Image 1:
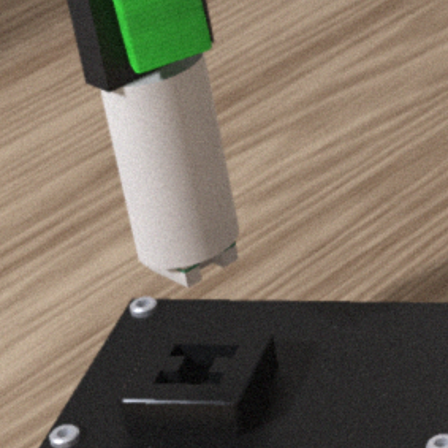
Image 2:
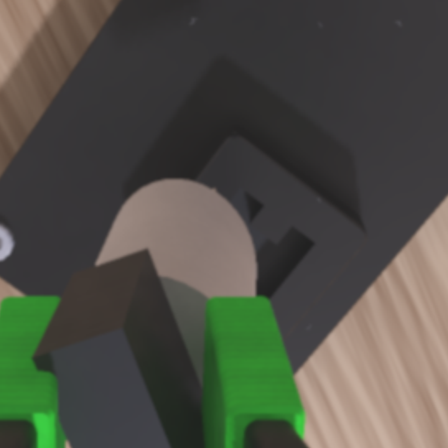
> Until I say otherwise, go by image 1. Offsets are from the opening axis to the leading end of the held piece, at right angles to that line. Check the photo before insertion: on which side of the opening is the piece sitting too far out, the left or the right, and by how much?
The right, 4 mm
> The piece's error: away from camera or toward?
Away from the camera.
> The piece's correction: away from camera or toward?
Toward the camera.
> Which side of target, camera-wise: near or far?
Far.
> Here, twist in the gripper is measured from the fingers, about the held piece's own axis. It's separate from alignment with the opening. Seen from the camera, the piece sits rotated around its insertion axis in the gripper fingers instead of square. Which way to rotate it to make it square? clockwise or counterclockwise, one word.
clockwise
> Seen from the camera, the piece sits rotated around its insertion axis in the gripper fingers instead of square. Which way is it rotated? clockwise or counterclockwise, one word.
counterclockwise
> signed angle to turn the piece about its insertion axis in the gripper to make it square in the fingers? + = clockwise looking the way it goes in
+21°
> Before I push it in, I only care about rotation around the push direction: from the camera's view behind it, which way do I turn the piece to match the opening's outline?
Counterclockwise
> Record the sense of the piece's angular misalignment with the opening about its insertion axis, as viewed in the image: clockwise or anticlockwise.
clockwise
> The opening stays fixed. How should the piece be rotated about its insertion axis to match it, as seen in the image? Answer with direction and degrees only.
counterclockwise 33 degrees
